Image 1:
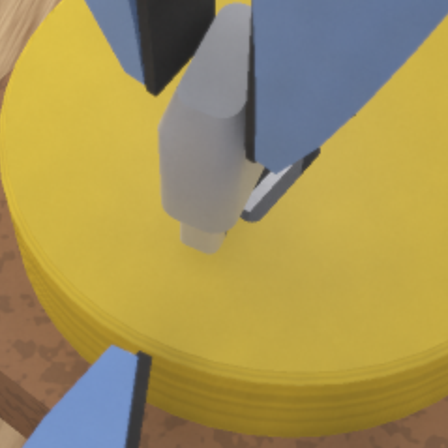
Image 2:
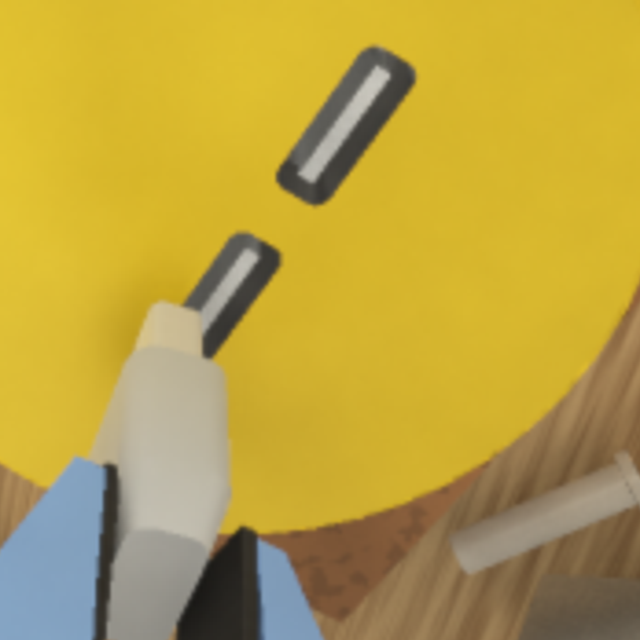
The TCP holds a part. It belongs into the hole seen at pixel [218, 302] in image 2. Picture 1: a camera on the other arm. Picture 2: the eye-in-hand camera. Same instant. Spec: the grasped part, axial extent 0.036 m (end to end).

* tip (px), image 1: x=220, y=200
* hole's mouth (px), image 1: x=272, y=175
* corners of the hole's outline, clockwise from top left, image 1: x=289, y=126, x=325, y=148, x=254, y=226, x=217, y=203
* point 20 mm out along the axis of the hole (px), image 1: x=281, y=88
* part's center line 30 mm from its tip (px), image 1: x=228, y=86
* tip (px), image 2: x=155, y=364
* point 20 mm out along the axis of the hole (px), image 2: x=218, y=390
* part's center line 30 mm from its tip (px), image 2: x=148, y=547
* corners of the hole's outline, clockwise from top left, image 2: x=237, y=226, x=288, y=255, x=201, y=374, x=152, y=347
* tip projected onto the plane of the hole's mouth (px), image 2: x=156, y=354
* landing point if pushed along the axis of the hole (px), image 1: x=220, y=209
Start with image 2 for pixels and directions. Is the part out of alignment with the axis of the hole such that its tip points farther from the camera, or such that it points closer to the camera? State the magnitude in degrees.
closer, 7°
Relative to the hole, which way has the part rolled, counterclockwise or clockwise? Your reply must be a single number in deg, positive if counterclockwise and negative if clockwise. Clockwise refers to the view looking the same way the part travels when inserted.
13
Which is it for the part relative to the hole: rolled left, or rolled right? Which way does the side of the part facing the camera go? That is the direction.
left
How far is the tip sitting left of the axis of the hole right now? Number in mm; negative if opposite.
6.9
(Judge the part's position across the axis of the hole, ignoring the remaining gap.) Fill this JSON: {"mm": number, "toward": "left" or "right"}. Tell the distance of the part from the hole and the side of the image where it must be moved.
{"mm": 6.9, "toward": "right"}
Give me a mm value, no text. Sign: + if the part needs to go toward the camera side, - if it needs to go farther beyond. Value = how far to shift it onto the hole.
7.2
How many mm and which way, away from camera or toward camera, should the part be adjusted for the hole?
7.2 mm toward the camera.
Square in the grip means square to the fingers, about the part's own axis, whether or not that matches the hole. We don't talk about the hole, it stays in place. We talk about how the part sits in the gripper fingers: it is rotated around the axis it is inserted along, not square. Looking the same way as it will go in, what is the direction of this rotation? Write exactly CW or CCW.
CCW
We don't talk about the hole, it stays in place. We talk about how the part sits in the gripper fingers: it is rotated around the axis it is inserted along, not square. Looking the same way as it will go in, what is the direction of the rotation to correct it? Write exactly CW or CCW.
CW
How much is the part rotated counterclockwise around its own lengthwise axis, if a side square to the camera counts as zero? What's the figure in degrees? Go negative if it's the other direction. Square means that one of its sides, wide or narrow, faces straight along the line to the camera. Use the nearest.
-16
